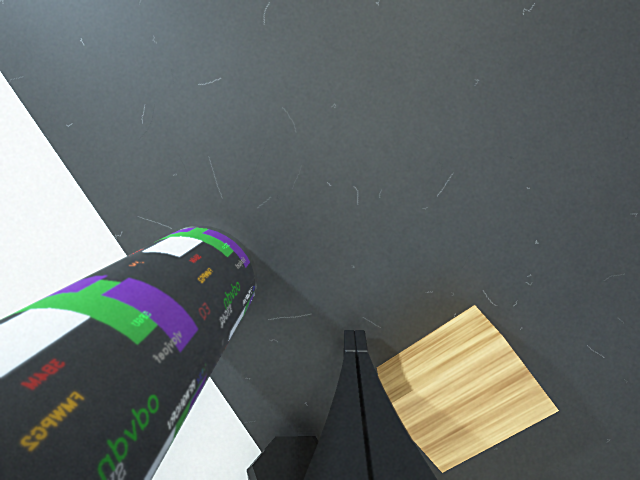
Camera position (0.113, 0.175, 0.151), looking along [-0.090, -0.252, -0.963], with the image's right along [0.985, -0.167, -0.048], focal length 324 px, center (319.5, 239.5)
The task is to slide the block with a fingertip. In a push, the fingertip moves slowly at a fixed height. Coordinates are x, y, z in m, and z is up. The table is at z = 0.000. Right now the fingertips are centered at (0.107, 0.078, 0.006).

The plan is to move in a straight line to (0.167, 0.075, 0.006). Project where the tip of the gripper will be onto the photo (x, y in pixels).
(475, 337)

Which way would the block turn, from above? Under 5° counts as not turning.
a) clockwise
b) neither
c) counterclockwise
a

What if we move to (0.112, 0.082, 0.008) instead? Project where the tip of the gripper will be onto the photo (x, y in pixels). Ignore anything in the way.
(363, 341)
